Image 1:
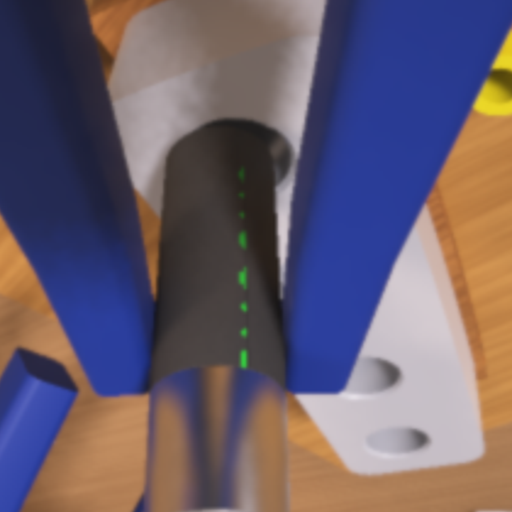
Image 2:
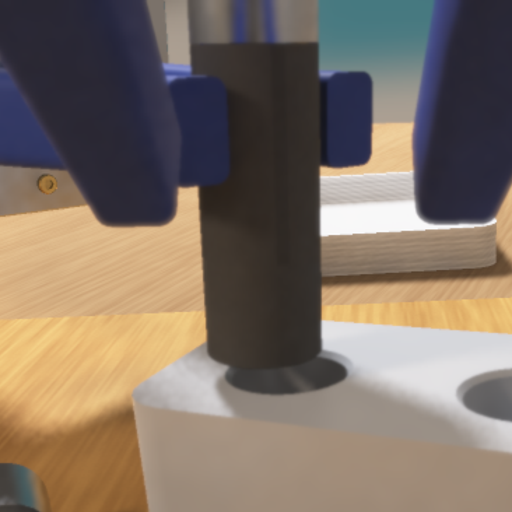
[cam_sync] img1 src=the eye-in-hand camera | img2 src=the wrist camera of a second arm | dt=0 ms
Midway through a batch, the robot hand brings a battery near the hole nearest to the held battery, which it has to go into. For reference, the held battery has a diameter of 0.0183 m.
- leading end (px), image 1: (219, 165)
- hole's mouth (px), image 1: (237, 163)
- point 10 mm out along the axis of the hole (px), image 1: (234, 202)
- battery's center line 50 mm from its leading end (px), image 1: (217, 428)
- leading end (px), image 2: (265, 351)
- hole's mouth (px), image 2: (289, 369)
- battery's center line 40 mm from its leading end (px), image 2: (255, 88)
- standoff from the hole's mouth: 3 mm
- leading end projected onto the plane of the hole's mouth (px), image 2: (266, 371)
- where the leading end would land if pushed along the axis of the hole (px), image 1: (220, 153)
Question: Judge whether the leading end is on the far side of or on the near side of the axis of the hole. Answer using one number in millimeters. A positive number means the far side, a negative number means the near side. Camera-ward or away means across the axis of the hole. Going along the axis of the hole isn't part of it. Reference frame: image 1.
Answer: -2
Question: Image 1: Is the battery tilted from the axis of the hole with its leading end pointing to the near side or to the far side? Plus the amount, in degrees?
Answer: near side, 1°
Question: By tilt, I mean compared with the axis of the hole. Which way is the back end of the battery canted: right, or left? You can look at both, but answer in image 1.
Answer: It's canted right.
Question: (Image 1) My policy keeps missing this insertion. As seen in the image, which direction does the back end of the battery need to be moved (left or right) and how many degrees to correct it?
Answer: Left, 3 degrees
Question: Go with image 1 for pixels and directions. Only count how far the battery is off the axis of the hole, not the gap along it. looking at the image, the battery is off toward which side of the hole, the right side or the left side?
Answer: the left side
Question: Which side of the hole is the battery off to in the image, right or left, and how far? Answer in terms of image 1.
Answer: Left, 3 mm
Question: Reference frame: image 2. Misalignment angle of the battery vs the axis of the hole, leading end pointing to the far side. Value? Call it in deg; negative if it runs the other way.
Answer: -1
